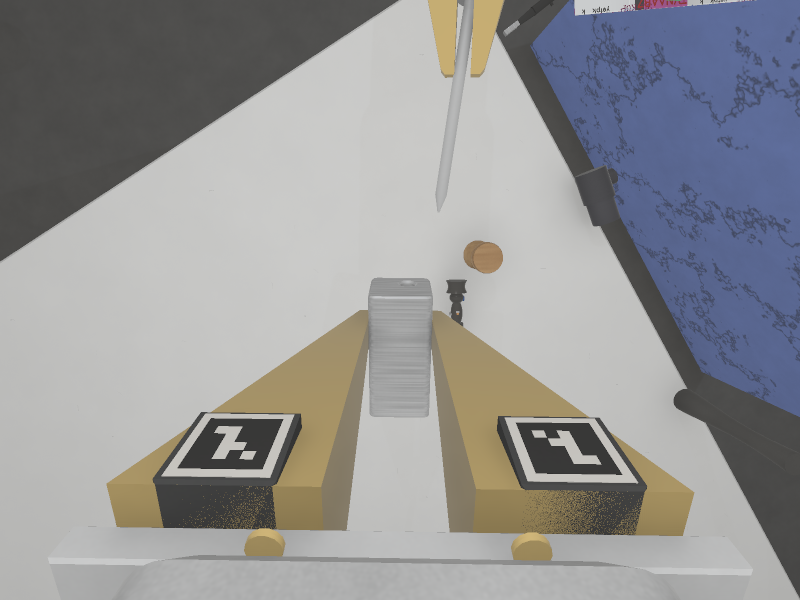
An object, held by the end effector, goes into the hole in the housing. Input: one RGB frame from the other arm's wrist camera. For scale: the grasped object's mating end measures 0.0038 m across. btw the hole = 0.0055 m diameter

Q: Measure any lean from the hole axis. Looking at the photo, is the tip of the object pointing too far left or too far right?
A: It's pointing too far left.

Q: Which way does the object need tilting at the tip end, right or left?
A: Right

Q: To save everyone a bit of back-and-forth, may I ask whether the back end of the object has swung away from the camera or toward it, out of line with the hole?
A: Away

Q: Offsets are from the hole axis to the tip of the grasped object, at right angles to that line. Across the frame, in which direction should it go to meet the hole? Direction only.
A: left

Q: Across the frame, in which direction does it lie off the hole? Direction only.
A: right

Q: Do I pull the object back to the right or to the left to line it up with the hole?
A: left
